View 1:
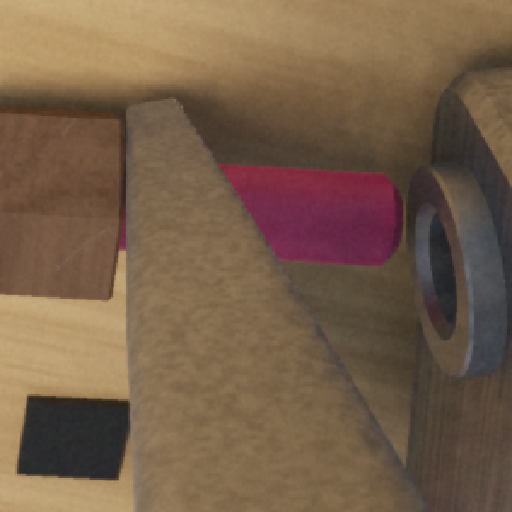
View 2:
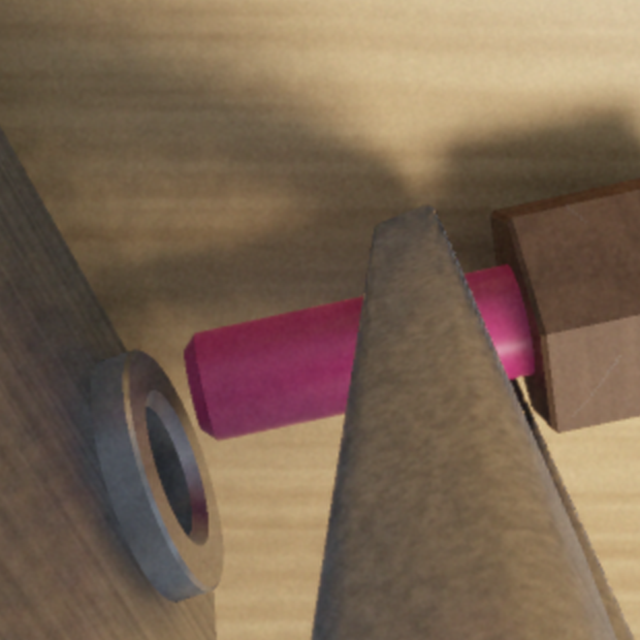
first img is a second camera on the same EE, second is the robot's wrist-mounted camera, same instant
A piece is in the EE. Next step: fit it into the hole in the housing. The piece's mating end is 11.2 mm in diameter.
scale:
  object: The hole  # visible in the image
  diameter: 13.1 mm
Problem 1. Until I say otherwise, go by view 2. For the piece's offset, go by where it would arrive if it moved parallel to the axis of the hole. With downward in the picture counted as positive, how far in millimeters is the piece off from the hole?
-6.7 mm

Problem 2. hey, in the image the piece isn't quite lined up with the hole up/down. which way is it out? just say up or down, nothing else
up
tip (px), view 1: (392, 220)
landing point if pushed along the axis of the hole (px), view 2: (173, 396)
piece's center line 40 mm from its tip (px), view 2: (587, 304)

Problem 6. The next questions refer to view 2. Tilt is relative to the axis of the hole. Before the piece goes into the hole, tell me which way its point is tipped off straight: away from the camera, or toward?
Toward

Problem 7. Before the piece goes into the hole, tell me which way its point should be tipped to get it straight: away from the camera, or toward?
Away
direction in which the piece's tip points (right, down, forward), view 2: [-0.97, 0.22, 0.08]
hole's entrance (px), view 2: (178, 467)
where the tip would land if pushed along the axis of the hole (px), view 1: (409, 218)
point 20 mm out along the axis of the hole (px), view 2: (375, 402)
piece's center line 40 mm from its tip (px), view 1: (57, 200)
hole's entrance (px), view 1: (435, 271)
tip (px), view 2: (192, 389)
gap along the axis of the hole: 2.1 mm

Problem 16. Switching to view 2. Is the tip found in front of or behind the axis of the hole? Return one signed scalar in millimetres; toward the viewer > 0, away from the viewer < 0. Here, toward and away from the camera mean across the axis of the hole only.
-7.4

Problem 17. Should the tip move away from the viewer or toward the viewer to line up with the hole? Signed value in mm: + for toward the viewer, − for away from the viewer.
7.4
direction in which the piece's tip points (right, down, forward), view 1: [1.00, 0.06, -0.03]

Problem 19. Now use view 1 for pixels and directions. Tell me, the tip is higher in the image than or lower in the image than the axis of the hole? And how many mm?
higher, 6.3 mm

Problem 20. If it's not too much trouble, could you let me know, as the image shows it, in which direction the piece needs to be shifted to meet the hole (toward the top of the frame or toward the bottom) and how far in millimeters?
Toward the bottom of the frame, 6.3 mm

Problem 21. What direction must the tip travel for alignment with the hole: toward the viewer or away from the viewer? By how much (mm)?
toward, 7.8 mm

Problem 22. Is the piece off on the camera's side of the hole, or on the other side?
the other side
